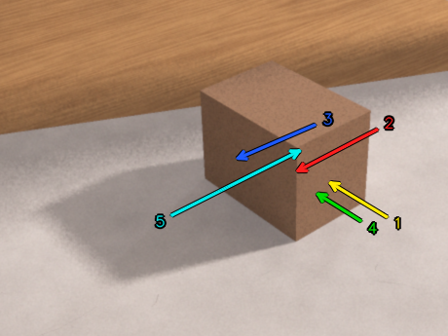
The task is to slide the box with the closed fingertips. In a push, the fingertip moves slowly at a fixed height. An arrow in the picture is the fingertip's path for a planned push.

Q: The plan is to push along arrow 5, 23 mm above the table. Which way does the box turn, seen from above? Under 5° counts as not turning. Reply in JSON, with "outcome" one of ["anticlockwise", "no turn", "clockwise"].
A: {"outcome": "anticlockwise"}
